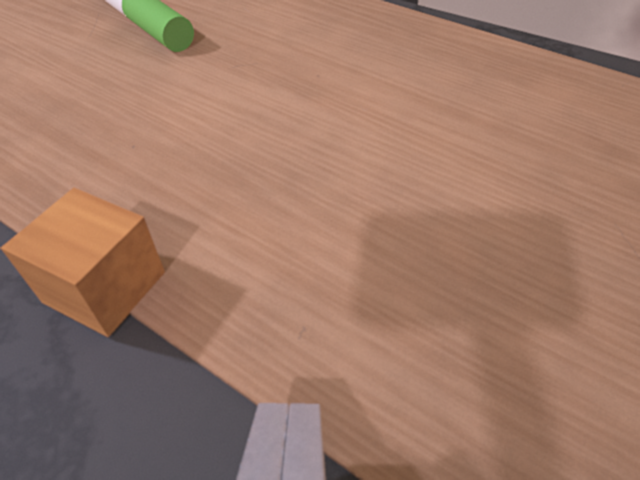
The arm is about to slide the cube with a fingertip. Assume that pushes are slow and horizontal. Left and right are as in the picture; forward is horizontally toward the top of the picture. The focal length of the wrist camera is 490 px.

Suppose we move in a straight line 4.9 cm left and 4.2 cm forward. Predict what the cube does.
It slides along with almost no turn.
